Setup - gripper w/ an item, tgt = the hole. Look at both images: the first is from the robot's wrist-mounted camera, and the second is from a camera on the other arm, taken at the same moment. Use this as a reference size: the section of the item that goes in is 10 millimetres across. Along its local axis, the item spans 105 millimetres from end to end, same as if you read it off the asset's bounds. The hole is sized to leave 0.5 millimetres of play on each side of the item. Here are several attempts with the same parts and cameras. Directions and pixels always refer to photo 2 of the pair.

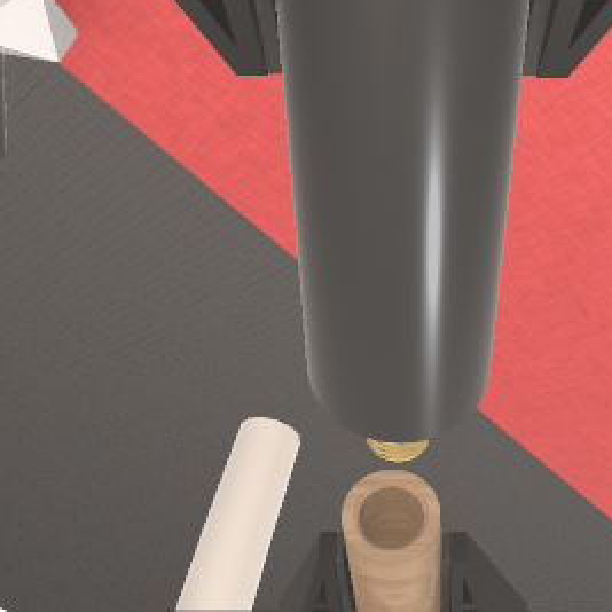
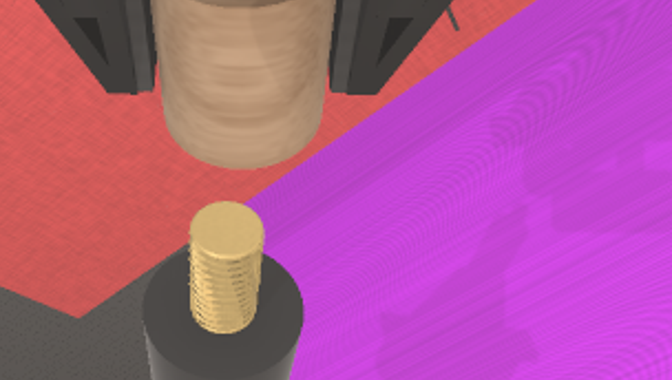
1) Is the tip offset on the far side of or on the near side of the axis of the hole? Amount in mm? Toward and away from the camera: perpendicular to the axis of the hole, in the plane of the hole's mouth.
0.6 mm to the far side
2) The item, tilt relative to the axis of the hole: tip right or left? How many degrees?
2.7° right
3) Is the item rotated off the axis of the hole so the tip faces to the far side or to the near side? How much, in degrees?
4.1° to the far side
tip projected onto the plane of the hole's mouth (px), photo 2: (223, 104)
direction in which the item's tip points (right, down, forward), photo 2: [0.02, -0.62, -0.78]
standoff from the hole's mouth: 22.9 mm

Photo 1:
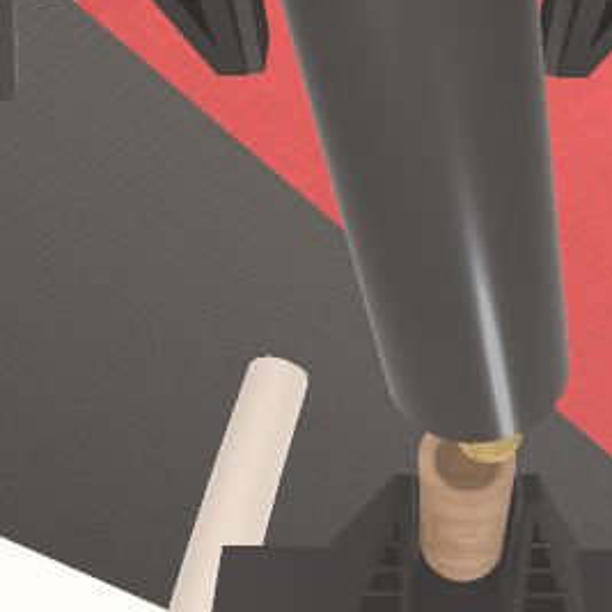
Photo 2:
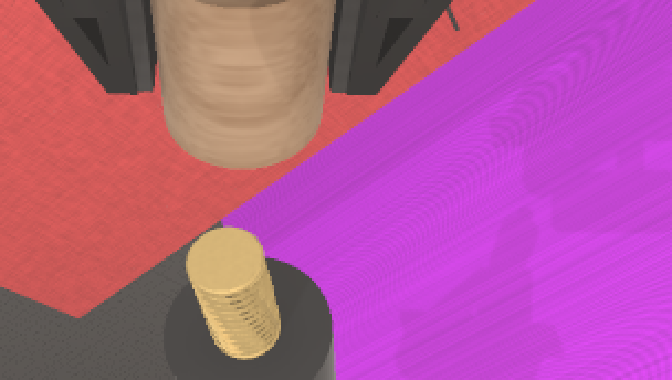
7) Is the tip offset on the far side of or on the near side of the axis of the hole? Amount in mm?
6.3 mm to the near side
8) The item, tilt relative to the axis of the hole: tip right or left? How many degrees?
8.5° left
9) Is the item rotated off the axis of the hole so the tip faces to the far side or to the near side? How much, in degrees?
0.1° to the near side
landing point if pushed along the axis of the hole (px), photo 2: (220, 154)
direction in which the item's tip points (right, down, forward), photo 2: [-0.17, -0.55, -0.81]
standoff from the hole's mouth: 19.4 mm

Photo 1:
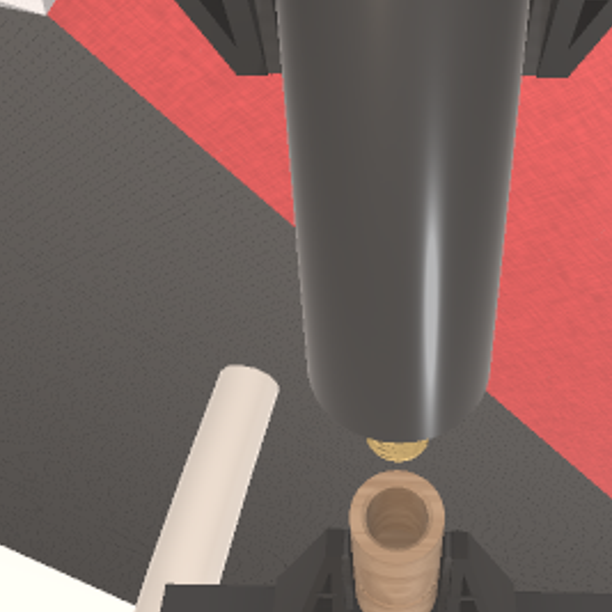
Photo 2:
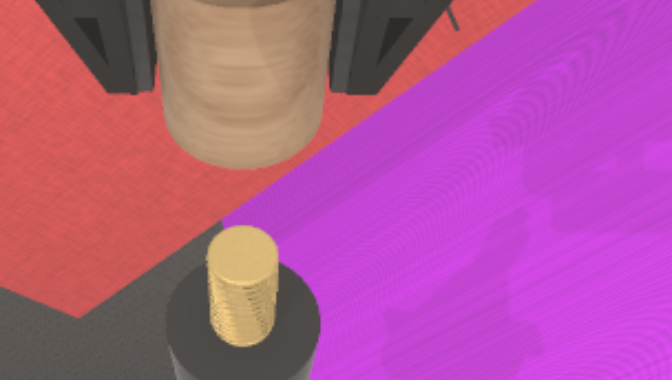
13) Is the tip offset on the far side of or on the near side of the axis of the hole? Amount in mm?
0.0 mm
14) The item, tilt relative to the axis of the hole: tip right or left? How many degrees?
0.0°
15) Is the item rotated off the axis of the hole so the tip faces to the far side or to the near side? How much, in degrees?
0.0°
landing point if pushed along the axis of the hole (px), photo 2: (242, 108)
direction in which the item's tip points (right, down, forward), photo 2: [-0.03, -0.56, -0.83]
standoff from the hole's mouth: 28.2 mm

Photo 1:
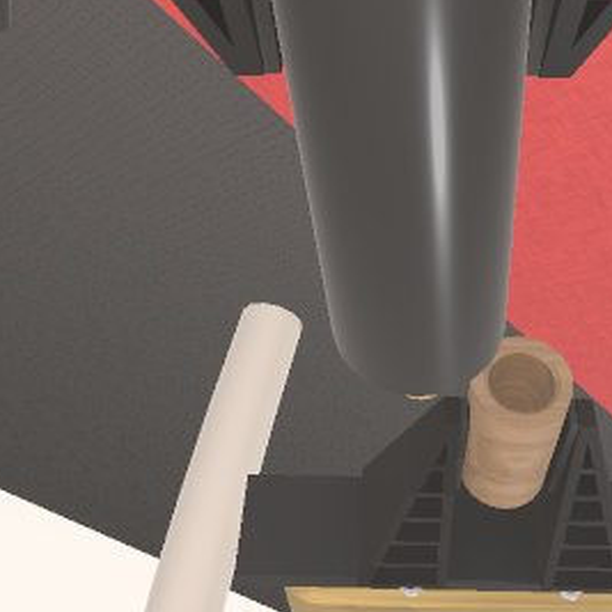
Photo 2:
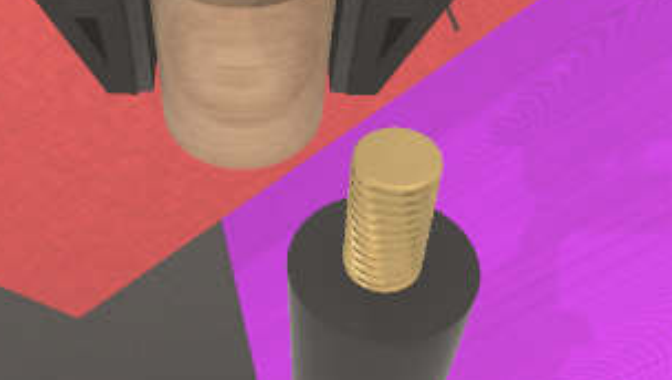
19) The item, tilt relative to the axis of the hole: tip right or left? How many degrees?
3.6° left
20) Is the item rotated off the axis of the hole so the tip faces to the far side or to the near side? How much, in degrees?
5.7° to the far side
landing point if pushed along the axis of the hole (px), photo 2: (406, 121)
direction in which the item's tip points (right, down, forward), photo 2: [-0.07, -0.65, -0.76]
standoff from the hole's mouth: 5.4 mm

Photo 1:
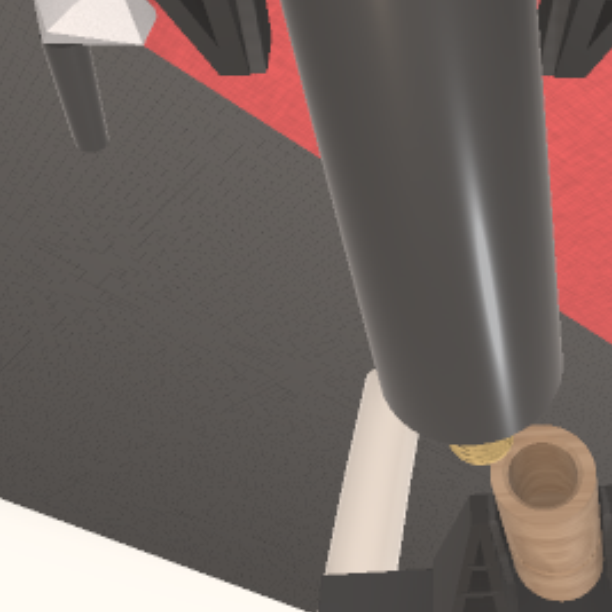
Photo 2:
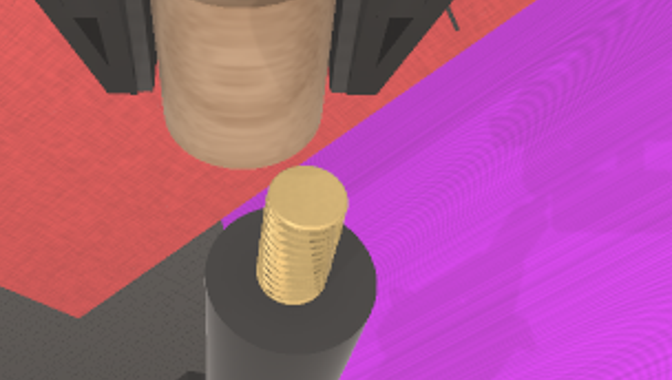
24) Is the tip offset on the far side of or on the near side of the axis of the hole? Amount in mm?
0.2 mm to the near side
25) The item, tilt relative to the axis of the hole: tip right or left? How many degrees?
3.2° right
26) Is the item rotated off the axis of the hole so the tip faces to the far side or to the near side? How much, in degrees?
0.6° to the near side
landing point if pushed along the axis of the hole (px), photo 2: (317, 113)
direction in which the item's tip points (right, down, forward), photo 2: [0.03, -0.55, -0.83]
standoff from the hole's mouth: 14.2 mm

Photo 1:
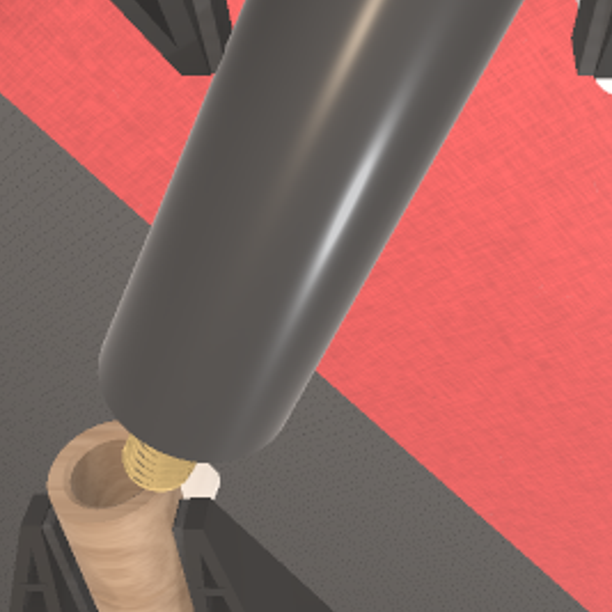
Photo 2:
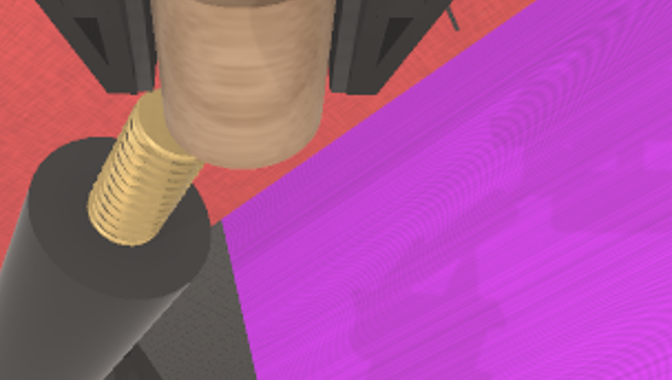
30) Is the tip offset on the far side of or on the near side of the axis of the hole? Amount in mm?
0.4 mm to the far side
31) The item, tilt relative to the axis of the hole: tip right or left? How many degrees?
25.2° right
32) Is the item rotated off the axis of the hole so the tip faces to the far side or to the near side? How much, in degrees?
2.0° to the near side
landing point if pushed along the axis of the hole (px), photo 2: (176, 108)
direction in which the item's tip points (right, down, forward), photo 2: [0.40, -0.50, -0.76]
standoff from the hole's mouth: 2.1 mm
